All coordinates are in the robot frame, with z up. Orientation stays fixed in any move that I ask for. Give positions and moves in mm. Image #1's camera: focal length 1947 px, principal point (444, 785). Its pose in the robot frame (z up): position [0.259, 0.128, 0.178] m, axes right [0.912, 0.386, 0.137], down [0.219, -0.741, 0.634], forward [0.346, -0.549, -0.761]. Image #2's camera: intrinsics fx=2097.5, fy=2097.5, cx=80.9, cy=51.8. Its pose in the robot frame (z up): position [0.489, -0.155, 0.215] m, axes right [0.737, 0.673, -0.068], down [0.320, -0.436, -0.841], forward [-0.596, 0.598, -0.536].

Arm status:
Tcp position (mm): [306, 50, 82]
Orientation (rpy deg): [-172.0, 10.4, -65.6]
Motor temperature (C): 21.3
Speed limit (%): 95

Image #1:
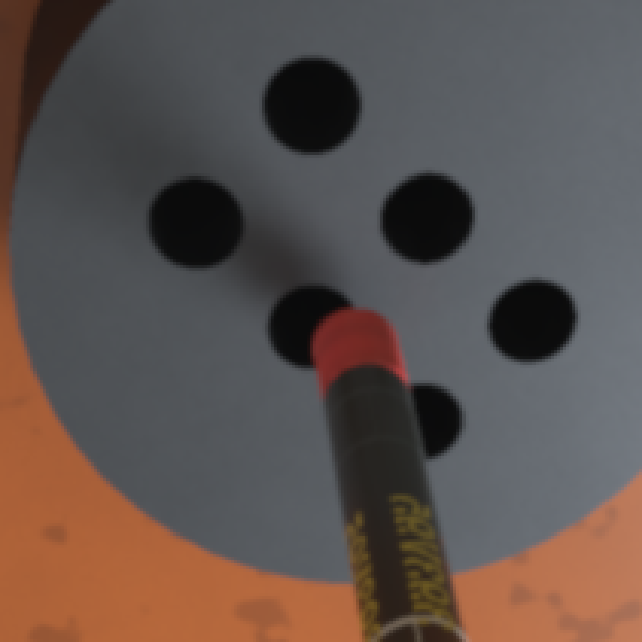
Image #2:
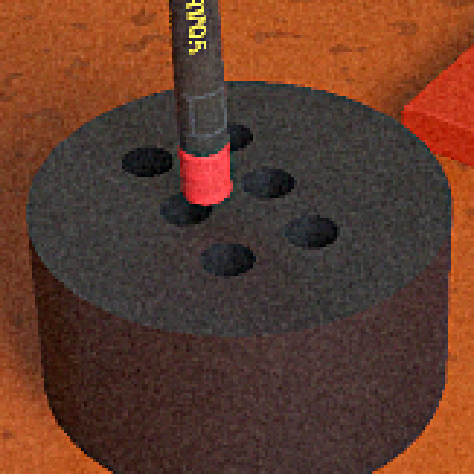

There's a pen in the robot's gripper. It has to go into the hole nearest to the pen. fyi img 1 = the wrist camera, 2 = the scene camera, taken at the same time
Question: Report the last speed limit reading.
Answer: 95%
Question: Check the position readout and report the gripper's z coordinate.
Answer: 82 mm
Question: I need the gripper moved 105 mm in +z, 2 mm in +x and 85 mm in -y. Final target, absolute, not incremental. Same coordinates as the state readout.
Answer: [308, -35, 187]
